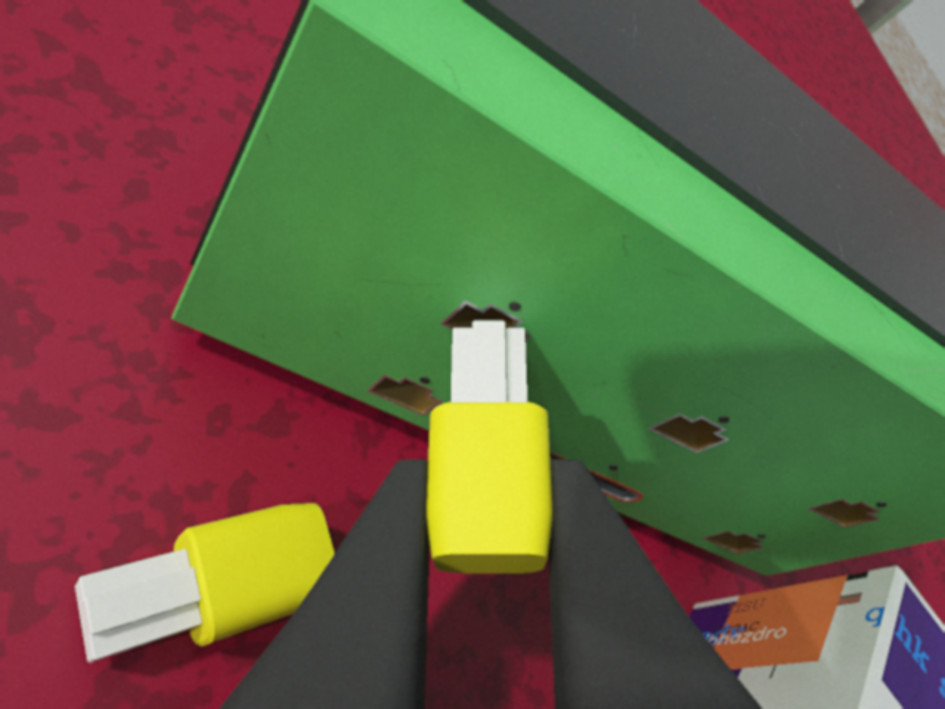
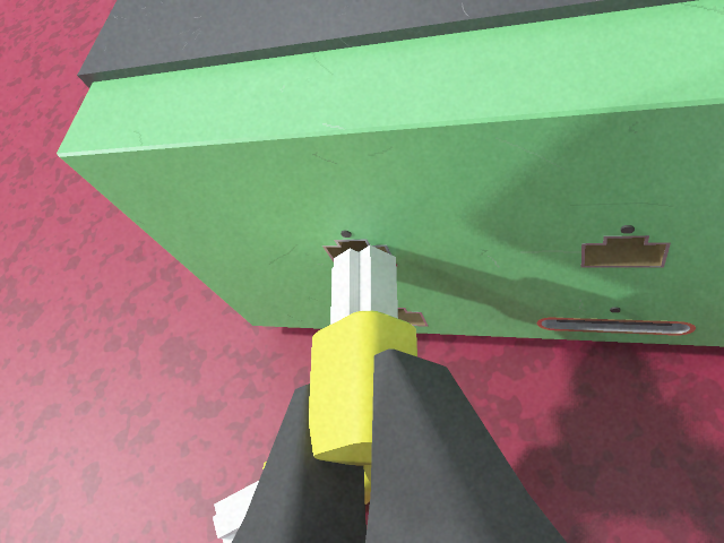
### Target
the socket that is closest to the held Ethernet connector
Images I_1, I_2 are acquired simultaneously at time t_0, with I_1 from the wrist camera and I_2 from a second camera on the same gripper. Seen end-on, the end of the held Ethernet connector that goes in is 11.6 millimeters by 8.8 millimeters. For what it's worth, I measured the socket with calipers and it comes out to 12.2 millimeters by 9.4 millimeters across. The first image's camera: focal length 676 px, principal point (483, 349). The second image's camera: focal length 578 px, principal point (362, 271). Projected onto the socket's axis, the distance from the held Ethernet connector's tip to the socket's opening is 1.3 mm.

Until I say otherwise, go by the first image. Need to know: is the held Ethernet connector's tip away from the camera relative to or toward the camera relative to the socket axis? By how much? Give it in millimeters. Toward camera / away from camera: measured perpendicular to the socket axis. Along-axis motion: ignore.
away, 0.5 mm
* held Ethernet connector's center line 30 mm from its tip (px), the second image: (363, 412)
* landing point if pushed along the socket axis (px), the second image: (364, 256)
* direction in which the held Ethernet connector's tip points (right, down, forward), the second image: [0.00, -0.87, 0.50]
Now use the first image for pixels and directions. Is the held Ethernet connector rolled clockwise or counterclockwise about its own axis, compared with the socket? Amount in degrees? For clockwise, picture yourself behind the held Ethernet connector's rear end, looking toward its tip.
counterclockwise, 32.4°
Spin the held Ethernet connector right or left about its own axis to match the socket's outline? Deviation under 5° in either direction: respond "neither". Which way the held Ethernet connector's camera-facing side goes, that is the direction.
right
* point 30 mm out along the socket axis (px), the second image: (331, 404)
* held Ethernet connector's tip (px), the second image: (363, 262)
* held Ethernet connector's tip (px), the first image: (488, 337)
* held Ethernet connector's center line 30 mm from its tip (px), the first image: (489, 514)
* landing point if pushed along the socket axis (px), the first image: (489, 331)
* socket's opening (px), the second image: (360, 256)
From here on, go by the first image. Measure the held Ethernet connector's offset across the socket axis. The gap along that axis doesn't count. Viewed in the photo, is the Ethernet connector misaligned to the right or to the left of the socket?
Right
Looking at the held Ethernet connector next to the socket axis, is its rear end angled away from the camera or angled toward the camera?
away
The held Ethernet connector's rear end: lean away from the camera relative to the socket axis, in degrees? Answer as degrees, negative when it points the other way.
4.7
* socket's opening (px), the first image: (485, 329)
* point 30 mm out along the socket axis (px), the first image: (455, 494)
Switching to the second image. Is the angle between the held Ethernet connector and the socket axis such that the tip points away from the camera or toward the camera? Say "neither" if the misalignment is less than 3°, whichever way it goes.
away
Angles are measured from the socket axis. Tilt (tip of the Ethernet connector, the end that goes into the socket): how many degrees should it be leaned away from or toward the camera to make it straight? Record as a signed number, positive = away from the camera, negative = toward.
-3.9°
